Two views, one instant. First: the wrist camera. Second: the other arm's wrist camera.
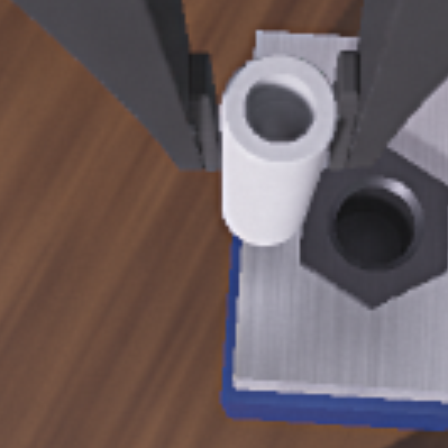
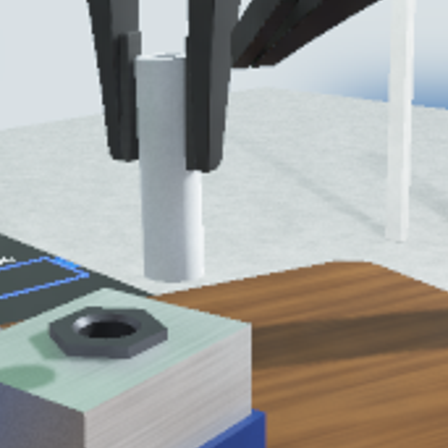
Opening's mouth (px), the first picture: (376,223)
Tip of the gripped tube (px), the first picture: (264,203)
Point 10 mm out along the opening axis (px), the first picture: (382,209)
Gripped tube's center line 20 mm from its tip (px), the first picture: (270,170)
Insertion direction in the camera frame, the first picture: [-0.03, 0.16, 0.99]
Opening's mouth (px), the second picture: (106,325)
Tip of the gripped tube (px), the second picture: (173,273)
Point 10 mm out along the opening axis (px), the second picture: (105,284)
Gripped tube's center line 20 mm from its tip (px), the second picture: (170,184)
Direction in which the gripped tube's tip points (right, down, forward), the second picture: [0.06, 0.98, 0.20]
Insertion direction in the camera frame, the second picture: [0.05, 0.97, 0.23]
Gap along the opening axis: 15.7 mm
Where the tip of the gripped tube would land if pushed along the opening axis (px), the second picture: (175,341)
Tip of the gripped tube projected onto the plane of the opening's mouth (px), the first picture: (263,226)

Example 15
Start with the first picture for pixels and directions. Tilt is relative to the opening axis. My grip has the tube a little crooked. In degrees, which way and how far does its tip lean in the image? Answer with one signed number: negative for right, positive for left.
2°

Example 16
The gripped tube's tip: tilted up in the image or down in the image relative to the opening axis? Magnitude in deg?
1 degree up
